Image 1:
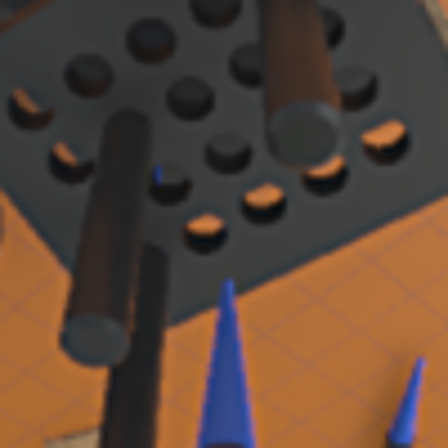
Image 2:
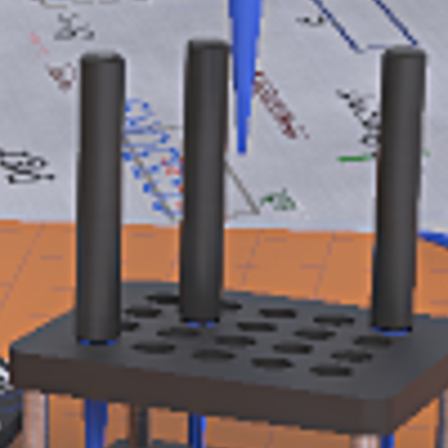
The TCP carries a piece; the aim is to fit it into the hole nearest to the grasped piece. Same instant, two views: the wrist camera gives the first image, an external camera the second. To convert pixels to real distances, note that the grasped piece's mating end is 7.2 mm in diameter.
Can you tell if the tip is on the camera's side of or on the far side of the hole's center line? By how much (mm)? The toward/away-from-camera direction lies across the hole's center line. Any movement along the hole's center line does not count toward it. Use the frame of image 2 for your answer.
0.1 mm to the far side
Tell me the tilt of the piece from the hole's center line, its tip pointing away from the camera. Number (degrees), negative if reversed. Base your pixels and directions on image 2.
0
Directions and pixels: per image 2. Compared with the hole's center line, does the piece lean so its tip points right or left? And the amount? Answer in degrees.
0°
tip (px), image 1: [227, 283]
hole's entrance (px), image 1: [227, 154]
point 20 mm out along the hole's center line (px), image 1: [227, 220]
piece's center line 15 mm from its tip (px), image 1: [226, 355]
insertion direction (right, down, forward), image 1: [0.00, -0.47, 0.88]
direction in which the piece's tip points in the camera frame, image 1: [0.01, -0.48, 0.88]
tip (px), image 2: [241, 154]
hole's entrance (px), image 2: [235, 341]
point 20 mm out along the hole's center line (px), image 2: [238, 239]
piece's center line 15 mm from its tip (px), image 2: [243, 75]
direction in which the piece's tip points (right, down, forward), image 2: [-0.03, 0.94, 0.34]
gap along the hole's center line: 36.2 mm
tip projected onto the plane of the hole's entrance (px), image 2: [235, 340]
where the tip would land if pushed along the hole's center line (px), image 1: [227, 153]
